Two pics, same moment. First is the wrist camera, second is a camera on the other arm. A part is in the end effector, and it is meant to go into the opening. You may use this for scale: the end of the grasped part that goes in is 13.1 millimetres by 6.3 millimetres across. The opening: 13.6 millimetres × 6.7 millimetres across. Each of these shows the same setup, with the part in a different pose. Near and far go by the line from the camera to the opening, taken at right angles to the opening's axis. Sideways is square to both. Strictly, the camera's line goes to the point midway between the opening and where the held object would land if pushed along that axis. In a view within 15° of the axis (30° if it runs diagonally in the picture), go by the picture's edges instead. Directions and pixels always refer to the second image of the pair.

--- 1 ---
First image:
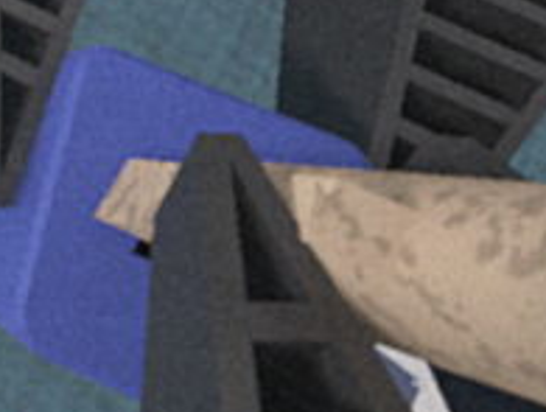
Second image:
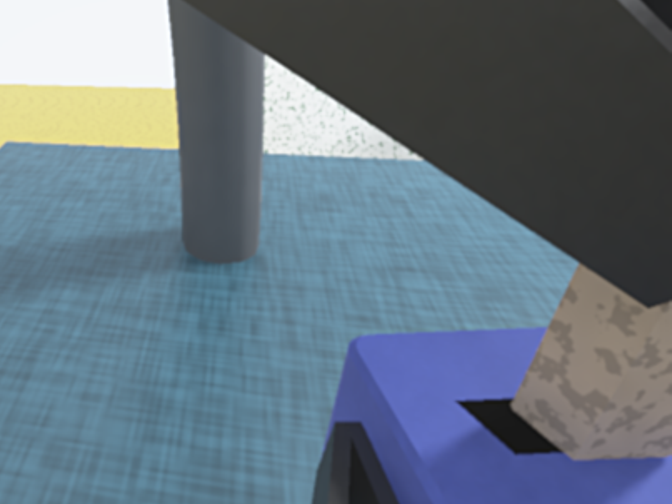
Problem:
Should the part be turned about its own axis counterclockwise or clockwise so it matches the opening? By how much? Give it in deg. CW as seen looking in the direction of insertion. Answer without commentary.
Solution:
Counterclockwise, 1.1 deg
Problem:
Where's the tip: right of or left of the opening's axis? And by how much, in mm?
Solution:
Right, 4 mm
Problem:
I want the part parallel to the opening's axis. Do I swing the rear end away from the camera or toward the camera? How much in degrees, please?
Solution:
0.0 deg
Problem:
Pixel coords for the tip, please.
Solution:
(594, 431)
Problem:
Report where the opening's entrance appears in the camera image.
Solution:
(539, 423)
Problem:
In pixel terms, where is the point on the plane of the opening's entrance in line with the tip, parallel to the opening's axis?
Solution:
(594, 432)

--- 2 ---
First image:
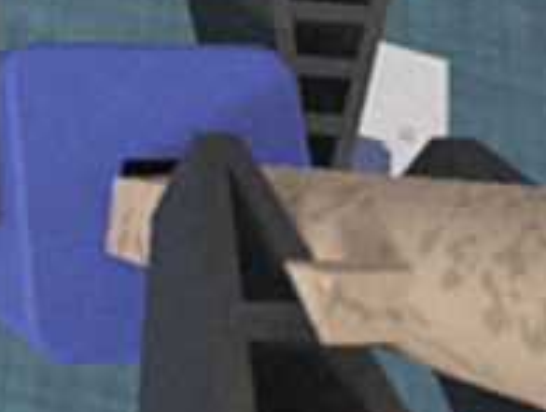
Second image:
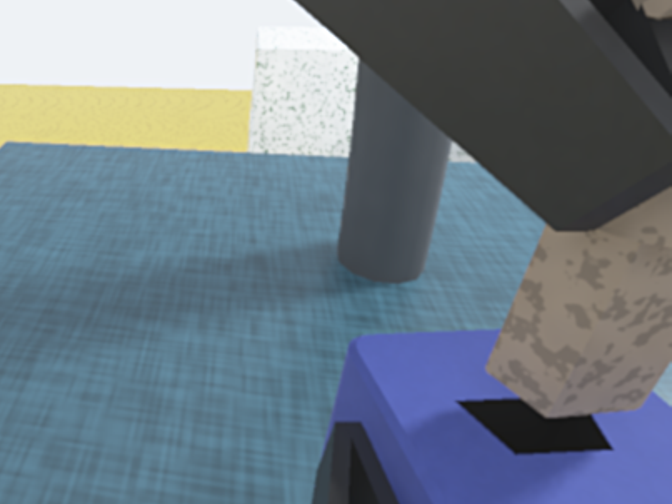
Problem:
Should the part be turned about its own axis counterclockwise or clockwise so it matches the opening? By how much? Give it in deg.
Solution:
Clockwise, 2.2 deg
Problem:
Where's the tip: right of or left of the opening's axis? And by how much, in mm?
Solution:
Right, 1 mm
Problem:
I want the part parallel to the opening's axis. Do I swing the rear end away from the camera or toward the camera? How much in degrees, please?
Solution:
0.0 deg
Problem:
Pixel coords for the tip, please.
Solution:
(566, 390)
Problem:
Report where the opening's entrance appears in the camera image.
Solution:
(539, 423)
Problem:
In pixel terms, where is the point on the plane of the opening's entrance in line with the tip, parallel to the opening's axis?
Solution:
(554, 411)

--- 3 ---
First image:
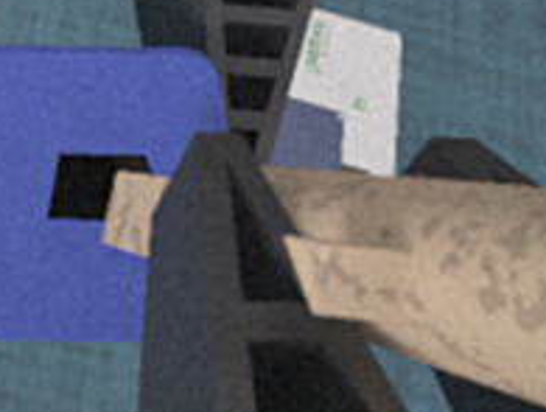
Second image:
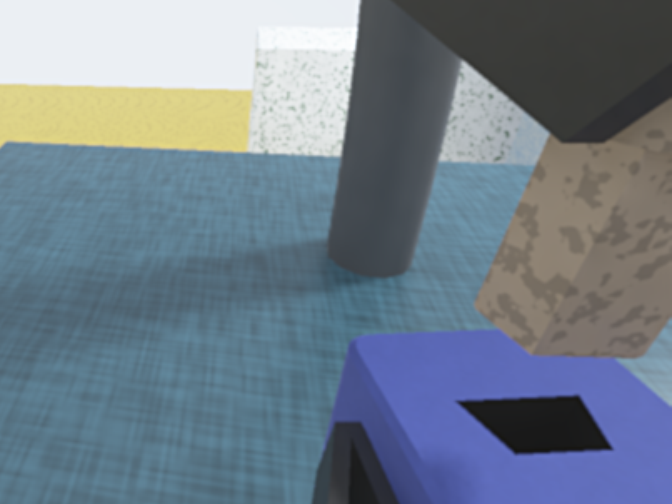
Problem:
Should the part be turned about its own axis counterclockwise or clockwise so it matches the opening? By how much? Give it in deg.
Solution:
Counterclockwise, 4.8 deg
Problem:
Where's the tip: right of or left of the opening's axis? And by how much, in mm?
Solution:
Left, 2 mm
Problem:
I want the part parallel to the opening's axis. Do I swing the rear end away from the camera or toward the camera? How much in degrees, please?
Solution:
Away, 1.0 deg
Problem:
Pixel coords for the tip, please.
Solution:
(561, 333)
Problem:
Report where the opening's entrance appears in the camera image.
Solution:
(539, 423)
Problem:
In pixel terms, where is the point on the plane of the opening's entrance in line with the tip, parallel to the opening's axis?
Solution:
(520, 415)
